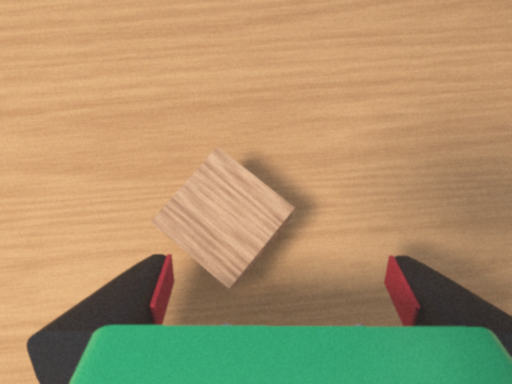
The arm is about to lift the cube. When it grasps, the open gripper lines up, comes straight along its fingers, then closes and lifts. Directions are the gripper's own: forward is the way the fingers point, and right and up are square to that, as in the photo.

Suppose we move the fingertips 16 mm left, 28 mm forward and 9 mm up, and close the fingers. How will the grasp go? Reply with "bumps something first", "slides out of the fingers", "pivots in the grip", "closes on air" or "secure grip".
secure grip
